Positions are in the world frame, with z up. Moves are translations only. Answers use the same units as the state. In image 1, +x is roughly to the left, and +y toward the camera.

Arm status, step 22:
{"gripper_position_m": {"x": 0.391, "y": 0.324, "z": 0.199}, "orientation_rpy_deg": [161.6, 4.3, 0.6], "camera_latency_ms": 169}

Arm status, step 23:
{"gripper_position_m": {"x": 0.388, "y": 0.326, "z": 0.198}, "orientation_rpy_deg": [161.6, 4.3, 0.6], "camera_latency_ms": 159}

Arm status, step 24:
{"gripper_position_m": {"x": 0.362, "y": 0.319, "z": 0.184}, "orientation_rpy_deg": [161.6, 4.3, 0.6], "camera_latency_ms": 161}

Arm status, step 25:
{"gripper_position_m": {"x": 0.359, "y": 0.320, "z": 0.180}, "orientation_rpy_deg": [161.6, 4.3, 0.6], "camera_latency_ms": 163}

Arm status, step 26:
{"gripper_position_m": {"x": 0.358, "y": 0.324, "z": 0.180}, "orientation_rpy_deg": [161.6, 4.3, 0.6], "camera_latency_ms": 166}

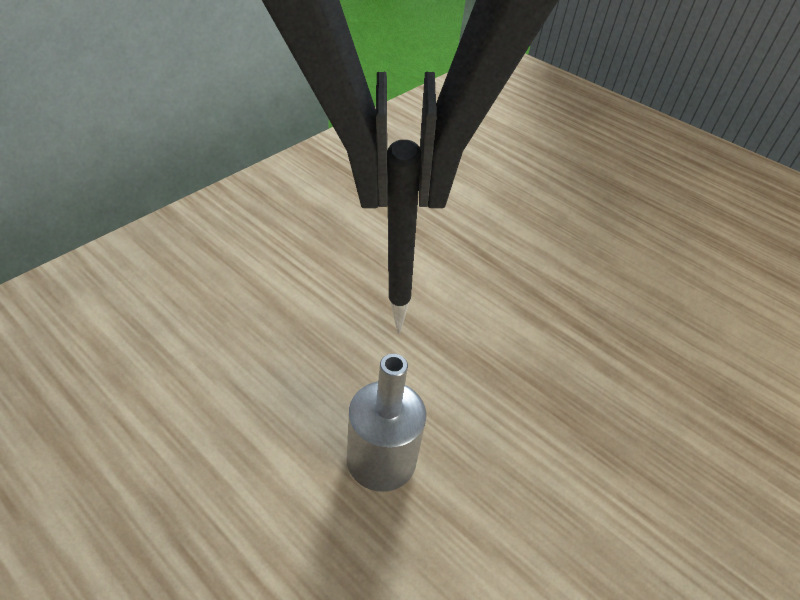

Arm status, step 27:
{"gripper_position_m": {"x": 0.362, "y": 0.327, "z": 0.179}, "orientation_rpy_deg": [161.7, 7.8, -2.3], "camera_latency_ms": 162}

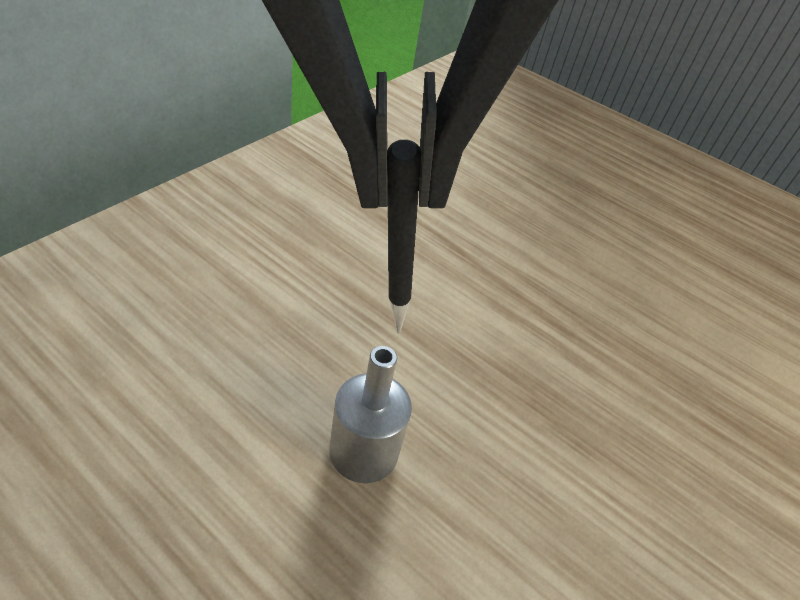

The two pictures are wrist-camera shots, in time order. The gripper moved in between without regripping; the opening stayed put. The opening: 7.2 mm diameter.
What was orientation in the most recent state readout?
[161.7, 7.8, -2.3]
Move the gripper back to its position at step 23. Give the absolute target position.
{"x": 0.388, "y": 0.326, "z": 0.198}
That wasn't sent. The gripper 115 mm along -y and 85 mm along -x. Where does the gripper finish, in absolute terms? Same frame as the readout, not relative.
{"x": 0.277, "y": 0.212, "z": 0.179}
